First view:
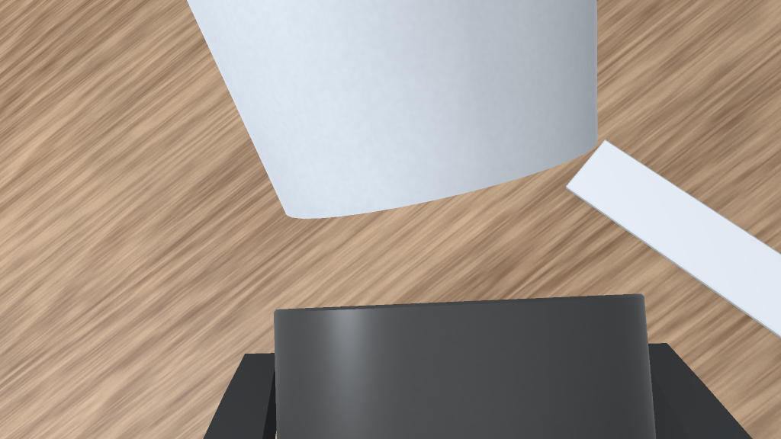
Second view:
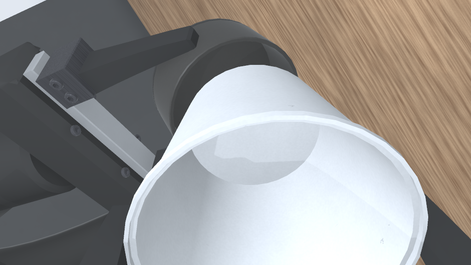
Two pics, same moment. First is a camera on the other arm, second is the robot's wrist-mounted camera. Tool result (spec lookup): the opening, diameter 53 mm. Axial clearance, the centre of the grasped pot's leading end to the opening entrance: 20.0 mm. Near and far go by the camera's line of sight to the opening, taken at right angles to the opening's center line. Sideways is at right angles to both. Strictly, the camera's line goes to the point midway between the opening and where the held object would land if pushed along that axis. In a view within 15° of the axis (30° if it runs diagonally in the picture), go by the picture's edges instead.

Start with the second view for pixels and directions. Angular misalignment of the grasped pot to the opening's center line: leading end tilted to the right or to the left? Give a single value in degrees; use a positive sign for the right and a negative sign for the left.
15
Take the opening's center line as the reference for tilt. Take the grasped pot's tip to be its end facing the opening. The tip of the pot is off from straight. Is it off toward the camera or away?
away
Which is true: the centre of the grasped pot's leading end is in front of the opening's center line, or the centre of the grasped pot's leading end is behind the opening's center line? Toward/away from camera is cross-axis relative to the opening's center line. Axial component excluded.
In front
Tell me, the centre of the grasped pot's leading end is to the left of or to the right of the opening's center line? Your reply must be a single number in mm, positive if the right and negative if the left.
-1.7
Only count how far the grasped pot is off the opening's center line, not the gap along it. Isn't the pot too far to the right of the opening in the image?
No
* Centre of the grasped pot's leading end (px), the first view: [437, 174]
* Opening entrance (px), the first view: [454, 301]
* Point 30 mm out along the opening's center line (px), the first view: [444, 114]
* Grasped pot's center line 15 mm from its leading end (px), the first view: [416, 79]
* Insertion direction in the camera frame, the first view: [0.04, 0.99, -0.12]
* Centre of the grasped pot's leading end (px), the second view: [253, 129]
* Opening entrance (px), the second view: [238, 106]
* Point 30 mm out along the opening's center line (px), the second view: [273, 143]
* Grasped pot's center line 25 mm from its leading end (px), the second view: [261, 169]
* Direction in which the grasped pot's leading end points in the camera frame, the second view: [-0.06, -0.49, 0.87]
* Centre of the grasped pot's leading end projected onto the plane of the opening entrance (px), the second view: [232, 106]
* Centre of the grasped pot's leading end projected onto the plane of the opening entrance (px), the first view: [444, 302]
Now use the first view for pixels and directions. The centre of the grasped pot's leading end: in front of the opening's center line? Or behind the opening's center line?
In front
